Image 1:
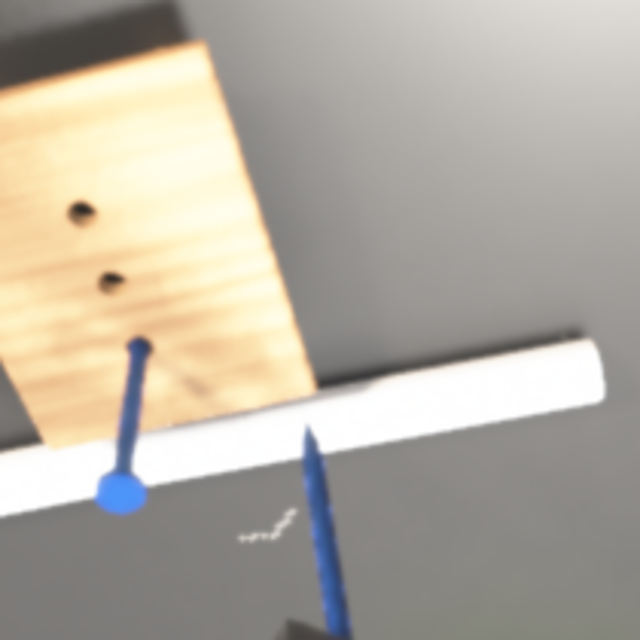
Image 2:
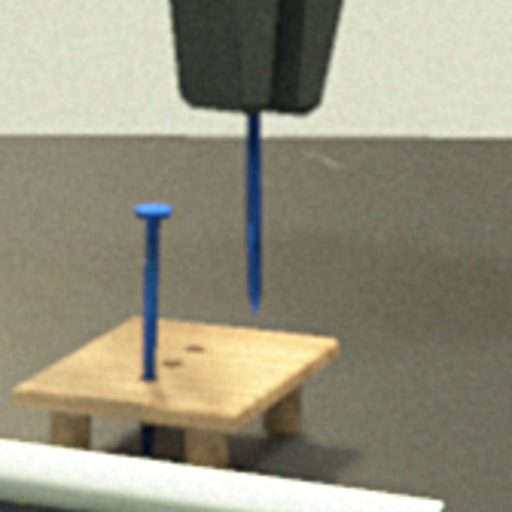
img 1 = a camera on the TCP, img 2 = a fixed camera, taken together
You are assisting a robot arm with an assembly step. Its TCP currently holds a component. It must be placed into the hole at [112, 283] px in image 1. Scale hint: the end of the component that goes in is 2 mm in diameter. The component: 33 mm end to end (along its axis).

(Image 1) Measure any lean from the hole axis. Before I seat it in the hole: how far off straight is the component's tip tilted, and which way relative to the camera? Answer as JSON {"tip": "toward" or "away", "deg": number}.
{"tip": "toward", "deg": 10.2}
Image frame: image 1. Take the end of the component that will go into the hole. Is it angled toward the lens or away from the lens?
Toward the lens
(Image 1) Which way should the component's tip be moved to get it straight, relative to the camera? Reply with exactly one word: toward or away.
away
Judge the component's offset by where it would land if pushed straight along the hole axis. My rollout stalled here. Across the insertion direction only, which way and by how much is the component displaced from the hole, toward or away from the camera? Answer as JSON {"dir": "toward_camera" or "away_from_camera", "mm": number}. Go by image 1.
{"dir": "away_from_camera", "mm": 6}
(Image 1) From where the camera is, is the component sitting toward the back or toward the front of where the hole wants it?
back
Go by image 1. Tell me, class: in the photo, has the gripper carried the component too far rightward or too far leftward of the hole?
It has carried it too far rightward.
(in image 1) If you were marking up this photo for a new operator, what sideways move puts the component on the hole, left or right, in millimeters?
Left, 19 mm
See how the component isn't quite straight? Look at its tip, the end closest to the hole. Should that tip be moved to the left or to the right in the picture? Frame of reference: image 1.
Right
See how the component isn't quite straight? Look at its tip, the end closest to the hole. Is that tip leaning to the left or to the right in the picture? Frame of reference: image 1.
Left
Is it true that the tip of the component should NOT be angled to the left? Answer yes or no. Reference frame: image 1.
yes
